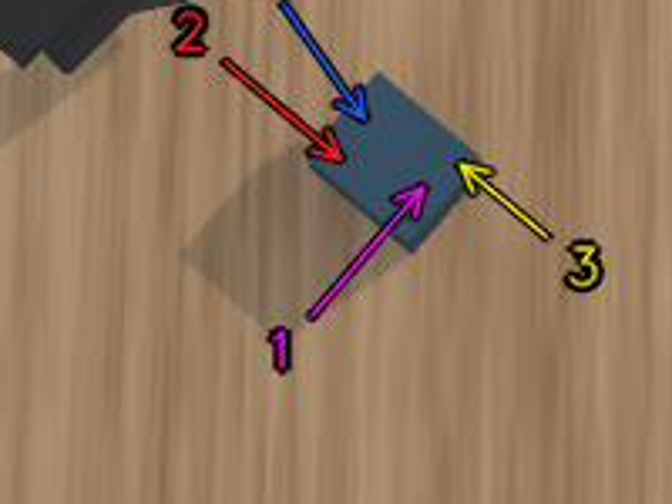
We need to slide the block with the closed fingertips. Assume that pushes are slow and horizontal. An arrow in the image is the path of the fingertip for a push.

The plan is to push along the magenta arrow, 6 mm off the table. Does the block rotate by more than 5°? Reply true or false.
true
